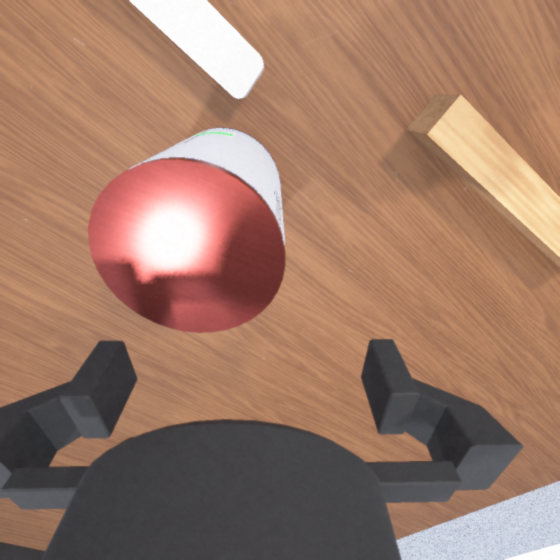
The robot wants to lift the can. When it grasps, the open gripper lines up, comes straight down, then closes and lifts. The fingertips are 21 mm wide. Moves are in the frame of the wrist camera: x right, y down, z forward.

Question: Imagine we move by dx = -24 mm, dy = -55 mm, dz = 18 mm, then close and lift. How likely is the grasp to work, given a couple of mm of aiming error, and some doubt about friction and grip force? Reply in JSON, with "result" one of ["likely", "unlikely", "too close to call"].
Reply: {"result": "likely"}
